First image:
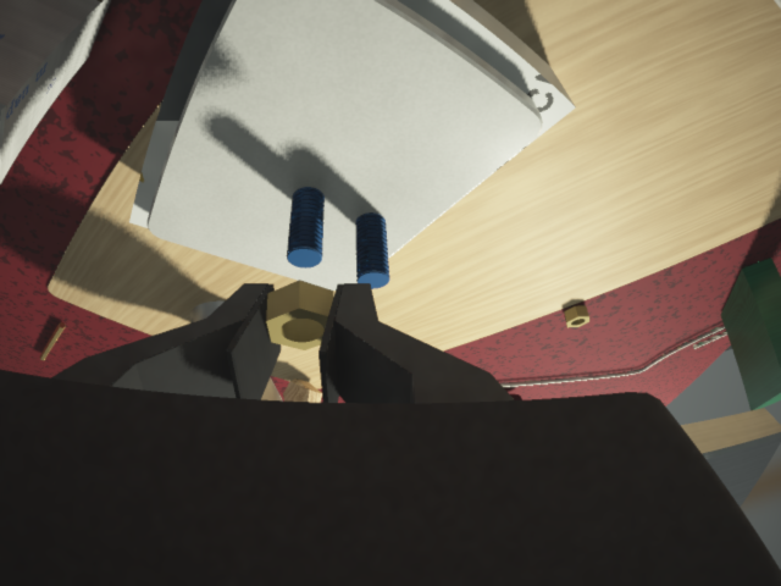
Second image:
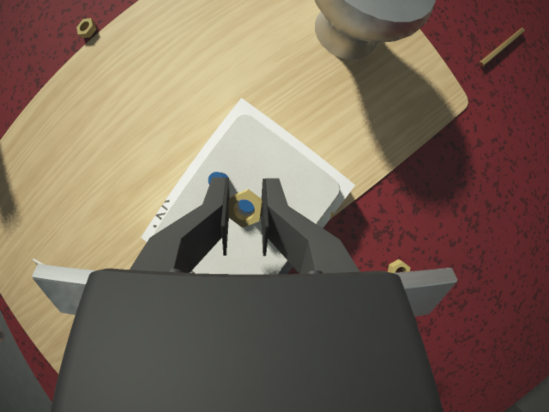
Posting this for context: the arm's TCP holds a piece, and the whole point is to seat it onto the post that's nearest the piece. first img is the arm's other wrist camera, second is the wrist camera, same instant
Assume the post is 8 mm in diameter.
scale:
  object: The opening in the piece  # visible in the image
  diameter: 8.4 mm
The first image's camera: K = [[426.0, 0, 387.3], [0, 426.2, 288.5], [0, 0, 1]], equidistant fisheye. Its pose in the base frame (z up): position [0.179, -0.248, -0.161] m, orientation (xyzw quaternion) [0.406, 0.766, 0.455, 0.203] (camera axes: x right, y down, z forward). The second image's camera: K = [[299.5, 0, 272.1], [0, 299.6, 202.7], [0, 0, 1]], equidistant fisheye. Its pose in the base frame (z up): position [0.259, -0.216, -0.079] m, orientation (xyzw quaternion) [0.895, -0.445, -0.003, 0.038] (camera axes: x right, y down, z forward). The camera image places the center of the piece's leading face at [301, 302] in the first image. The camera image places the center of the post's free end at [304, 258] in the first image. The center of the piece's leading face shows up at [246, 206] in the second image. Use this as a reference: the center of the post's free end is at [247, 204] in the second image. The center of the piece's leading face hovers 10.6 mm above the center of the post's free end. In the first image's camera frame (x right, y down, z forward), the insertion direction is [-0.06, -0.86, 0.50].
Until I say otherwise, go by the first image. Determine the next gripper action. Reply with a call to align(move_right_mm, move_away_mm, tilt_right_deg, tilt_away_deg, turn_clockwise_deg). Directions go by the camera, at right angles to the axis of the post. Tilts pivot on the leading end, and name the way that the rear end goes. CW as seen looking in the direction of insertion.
align(0.0, 0.1, -2, 8, 0)
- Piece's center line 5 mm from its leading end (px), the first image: [302, 323]
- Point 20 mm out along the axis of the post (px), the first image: [300, 346]
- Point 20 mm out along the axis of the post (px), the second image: [244, 208]
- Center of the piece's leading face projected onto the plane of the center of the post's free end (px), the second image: [247, 204]
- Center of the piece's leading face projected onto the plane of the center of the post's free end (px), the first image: [304, 258]
